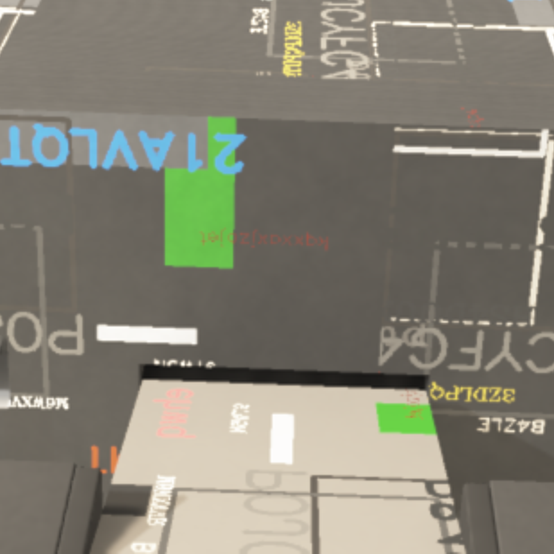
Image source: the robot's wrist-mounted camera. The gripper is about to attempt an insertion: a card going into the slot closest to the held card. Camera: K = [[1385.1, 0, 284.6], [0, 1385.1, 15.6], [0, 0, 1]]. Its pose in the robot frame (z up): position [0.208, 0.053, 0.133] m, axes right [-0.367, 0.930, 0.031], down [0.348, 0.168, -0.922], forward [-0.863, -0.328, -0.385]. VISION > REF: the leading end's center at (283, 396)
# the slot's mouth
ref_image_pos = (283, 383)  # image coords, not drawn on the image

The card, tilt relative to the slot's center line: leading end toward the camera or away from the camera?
away
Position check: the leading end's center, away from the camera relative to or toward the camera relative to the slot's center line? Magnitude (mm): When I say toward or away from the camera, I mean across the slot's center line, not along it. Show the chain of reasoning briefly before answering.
Leading end at (283, 396), slot at (283, 383)
Gap along the axis ≈ 1.5 mm
Pushed straight in, it lands at (284, 385)
Its miss has a component of 1.4 px away from the camera
Scale that way ≈ 9.54 px/mm
Offset = 1.4 / 9.54 = 0.1 mm
Answer: away, 0.1 mm
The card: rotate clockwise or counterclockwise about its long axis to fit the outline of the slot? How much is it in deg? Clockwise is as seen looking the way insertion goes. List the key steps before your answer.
Across its leading end, its midline runs from (142, 391) to (424, 401)
Matched to the slot, that would run from (142, 391) to (424, 401)
So it's rolled about 0°
Answer: 0°
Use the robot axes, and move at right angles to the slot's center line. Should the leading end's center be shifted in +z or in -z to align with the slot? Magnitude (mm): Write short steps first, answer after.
Move right ≈ -0.1 mm, along [-0.35, 0.94, 0.00]
Move away from the camera ≈ -0.1 mm, along [0.00, 0.00, -1.00]
z: -0.1 × 0.0 + -0.1 × -1.0 = 0.1 mm
Answer: +z, 0.1 mm
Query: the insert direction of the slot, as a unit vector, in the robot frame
[-0.94, -0.35, 0.00]
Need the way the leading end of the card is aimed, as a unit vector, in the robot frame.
[-0.90, -0.33, -0.29]
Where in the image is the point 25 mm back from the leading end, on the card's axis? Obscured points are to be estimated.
(279, 536)
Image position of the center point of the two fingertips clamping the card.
(280, 532)
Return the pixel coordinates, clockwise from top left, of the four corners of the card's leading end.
(143, 379), (425, 389), (424, 413), (142, 402)
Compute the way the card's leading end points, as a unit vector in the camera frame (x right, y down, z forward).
[0.01, -0.10, 0.99]
